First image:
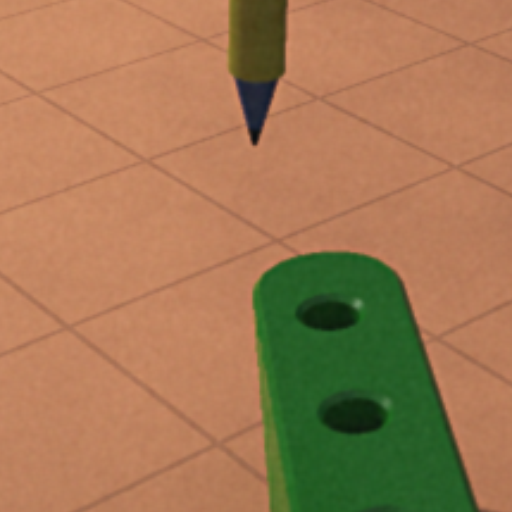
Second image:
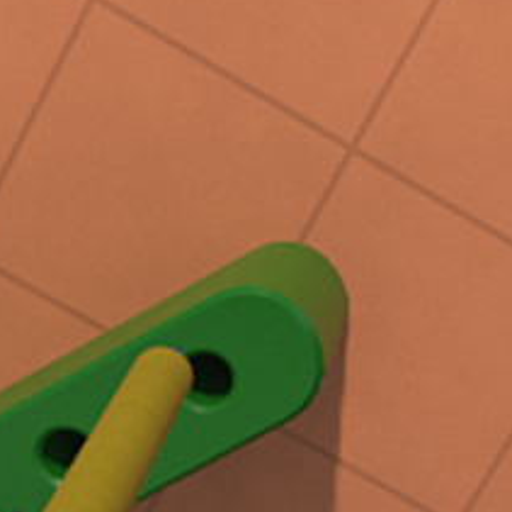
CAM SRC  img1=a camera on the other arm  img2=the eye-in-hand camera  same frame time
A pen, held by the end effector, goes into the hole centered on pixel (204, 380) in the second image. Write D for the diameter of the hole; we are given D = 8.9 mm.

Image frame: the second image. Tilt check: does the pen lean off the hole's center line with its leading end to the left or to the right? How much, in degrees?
1° left

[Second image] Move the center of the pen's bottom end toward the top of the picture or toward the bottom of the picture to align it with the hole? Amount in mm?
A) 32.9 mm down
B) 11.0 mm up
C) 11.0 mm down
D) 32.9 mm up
C

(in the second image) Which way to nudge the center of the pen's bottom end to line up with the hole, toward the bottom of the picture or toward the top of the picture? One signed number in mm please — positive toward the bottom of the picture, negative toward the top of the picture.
11.0

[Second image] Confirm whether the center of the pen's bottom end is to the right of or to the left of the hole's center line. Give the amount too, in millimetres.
1.1 mm right

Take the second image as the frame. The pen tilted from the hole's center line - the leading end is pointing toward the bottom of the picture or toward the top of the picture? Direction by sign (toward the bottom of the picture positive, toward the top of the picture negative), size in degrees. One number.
-5

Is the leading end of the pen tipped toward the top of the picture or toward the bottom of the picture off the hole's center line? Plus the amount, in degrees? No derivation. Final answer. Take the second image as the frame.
5° up
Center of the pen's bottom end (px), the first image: (254, 144)
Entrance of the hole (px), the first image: (330, 311)
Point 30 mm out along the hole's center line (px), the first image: (321, 130)
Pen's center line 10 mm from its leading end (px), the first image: (256, 80)
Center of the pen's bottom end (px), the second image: (177, 349)
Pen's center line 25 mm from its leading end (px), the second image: (143, 410)
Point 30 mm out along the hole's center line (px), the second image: (166, 432)
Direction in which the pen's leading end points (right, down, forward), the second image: [-0.01, -0.34, 0.94]
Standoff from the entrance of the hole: 25.6 mm
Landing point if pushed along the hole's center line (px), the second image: (208, 312)
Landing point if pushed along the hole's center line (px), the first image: (266, 296)
